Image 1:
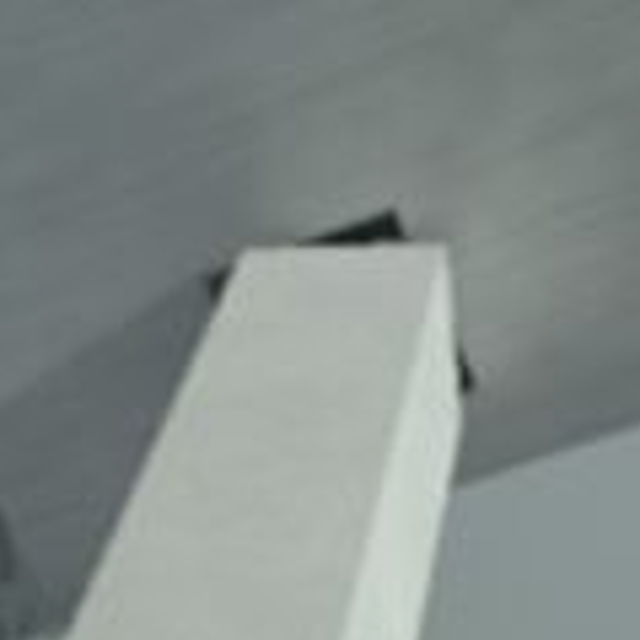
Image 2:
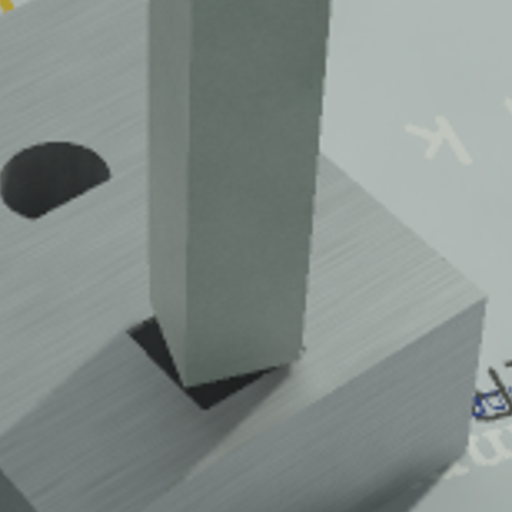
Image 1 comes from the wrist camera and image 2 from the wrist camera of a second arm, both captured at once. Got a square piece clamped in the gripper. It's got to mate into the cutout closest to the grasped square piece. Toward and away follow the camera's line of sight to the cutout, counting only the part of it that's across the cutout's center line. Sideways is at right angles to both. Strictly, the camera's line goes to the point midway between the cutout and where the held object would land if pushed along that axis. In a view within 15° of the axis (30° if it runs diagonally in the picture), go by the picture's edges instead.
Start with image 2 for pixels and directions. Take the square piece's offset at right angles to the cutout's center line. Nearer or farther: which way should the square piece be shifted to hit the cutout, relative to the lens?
Nearer
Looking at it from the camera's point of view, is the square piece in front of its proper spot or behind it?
behind
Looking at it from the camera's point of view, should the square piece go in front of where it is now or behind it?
front
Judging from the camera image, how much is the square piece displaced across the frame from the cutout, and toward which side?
1.1 mm toward the right
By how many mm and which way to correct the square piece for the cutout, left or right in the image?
1.1 mm left
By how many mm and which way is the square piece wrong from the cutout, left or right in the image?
1.1 mm right
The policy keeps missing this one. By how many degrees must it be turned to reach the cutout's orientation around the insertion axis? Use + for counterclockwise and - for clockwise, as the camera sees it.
19.6°
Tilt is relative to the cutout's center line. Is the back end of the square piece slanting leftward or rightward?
It slants rightward.
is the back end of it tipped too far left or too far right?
right
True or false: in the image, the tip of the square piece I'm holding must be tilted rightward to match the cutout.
True
